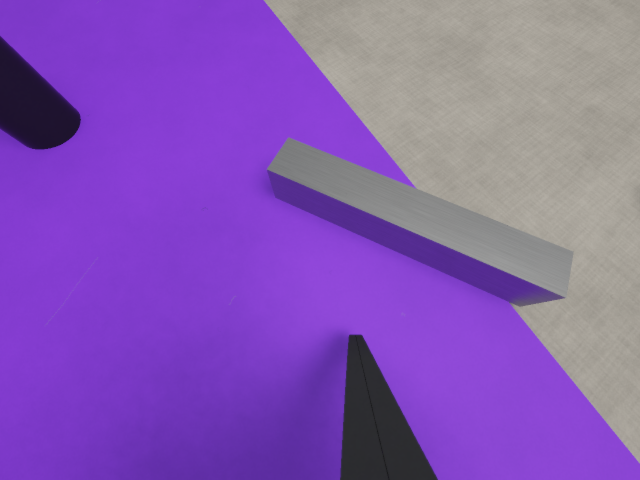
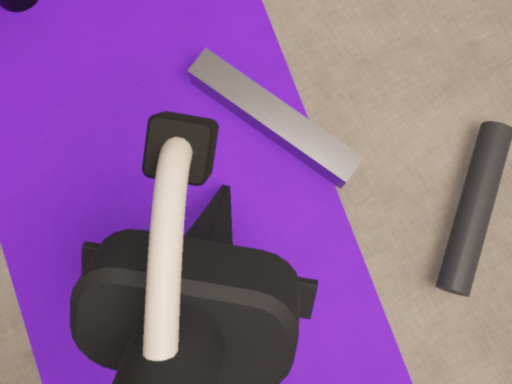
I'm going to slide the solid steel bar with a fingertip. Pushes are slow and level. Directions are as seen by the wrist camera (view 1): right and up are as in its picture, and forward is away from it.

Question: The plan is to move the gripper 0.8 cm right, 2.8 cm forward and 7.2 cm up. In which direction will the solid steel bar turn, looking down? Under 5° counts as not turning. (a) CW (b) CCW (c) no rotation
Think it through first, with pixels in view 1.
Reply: The push goes from [354, 341] to [362, 183].
In view 1, it goes mostly up.
The center of mass is at [402, 220]. Projected to the push's height, it's at [399, 225].
The push's line passes left of the center of mass.
Pushing up, left of the center of mass, turns it clockwise.
Answer: a
